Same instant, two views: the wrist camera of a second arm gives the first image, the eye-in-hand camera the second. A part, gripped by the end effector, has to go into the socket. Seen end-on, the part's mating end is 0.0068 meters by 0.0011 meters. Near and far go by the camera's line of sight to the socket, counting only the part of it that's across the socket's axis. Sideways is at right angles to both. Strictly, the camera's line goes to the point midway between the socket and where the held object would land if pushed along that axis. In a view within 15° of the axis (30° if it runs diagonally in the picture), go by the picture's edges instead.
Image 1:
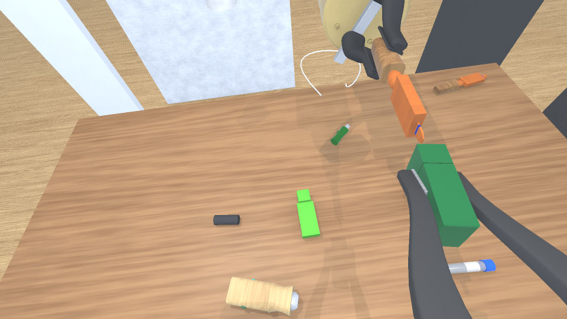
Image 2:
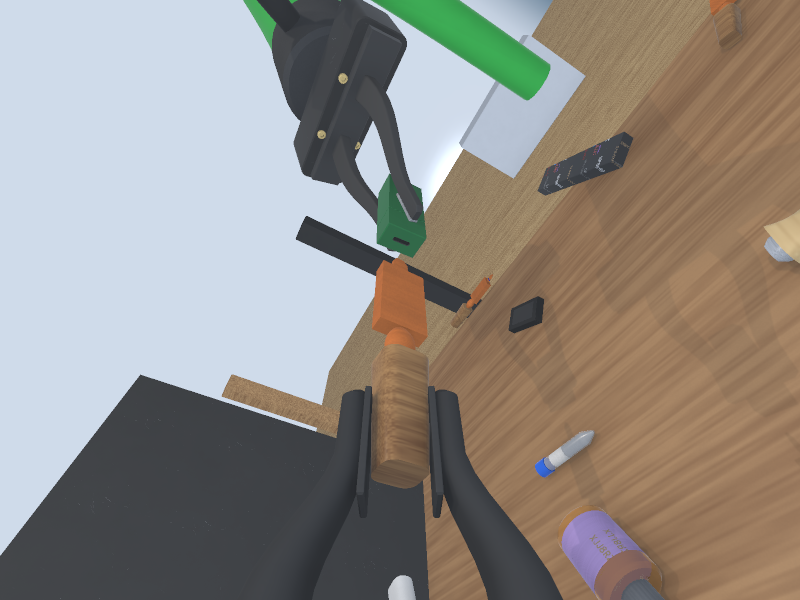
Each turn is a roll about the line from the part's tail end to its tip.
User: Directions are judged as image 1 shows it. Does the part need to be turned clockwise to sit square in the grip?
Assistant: yes

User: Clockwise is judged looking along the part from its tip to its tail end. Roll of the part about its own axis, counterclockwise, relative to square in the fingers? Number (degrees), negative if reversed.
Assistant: 29

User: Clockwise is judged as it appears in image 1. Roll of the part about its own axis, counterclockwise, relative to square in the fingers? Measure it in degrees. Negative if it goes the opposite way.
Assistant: 29

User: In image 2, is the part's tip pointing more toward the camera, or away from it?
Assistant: away
